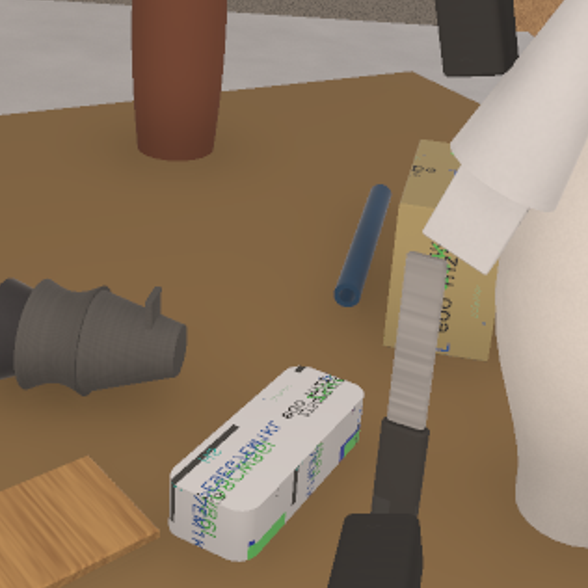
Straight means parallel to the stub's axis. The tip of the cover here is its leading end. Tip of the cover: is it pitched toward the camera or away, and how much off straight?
Away, 5°

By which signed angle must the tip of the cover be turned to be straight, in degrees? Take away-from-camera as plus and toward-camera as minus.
-5°

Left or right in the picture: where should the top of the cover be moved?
Left

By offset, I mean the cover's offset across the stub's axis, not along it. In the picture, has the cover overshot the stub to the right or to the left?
It has overshot to the right.

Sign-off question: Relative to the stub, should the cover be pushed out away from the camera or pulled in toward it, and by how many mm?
Out away from the camera, 7.6 mm

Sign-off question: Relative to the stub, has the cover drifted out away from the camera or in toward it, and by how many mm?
In toward the camera, 7.6 mm
